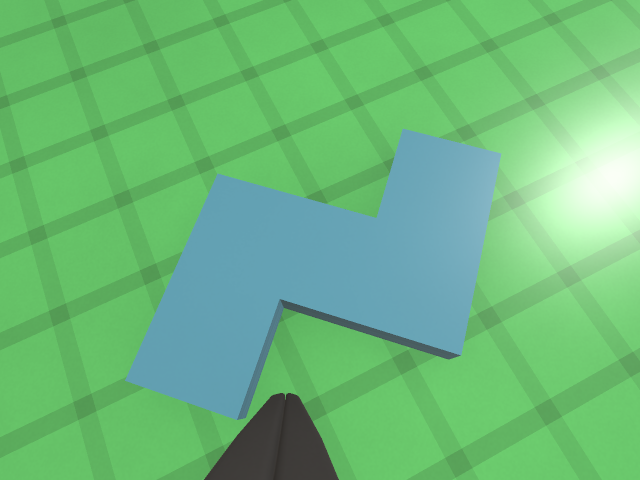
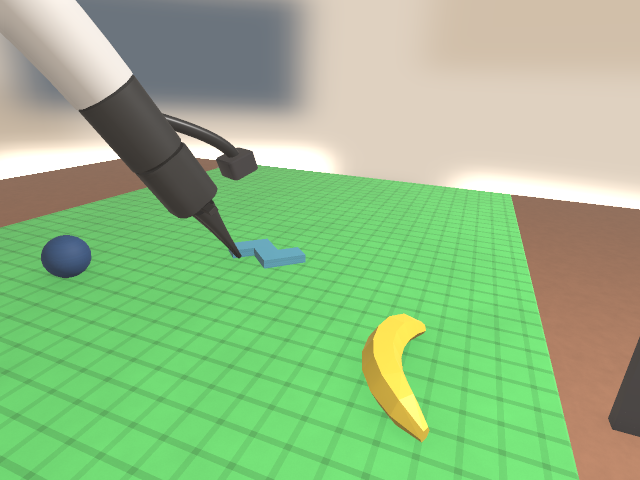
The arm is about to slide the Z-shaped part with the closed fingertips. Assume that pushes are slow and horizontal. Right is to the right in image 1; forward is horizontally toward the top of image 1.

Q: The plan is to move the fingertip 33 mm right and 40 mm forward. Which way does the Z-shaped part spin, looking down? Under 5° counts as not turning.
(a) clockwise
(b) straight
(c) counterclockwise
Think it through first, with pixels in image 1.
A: The push goes from (285, 401) to (412, 241).
In image 1, it goes mostly up.
The center of mass is at (329, 263).
The push's line passes right of the center of mass.
Pushing up, right of the center of mass, turns it counterclockwise.
Answer: c
